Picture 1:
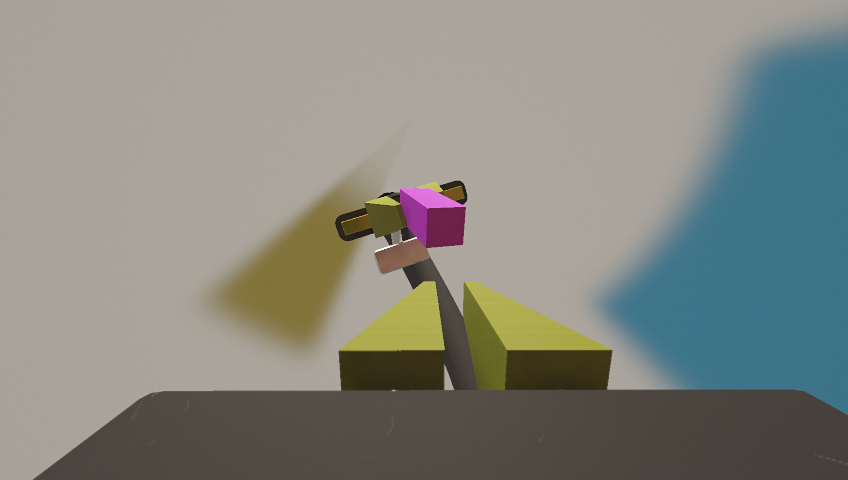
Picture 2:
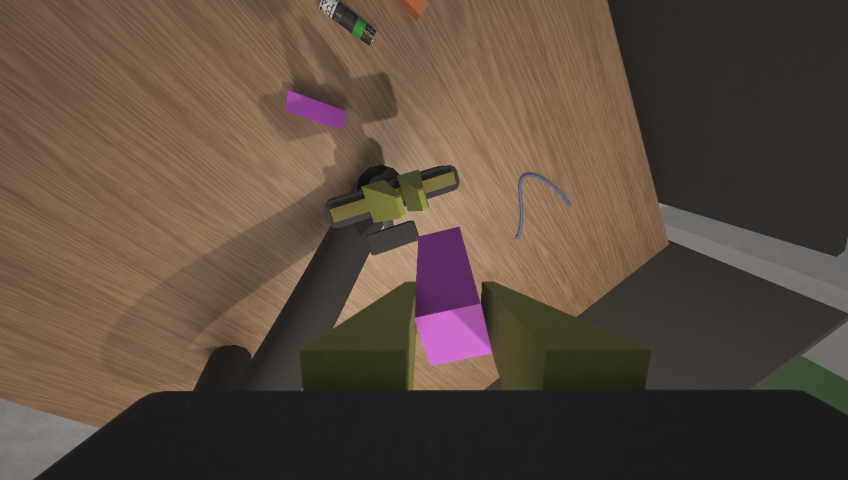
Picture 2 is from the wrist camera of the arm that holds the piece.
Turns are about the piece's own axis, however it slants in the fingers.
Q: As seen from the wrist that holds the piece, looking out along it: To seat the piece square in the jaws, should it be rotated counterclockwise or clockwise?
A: Clockwise

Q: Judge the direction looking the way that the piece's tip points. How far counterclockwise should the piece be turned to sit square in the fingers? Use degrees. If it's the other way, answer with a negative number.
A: -15

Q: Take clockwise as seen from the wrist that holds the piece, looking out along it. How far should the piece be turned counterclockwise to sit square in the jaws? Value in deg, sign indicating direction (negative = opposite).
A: -15

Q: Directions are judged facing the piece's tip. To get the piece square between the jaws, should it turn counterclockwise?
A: Yes

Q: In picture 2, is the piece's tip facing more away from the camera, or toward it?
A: Away
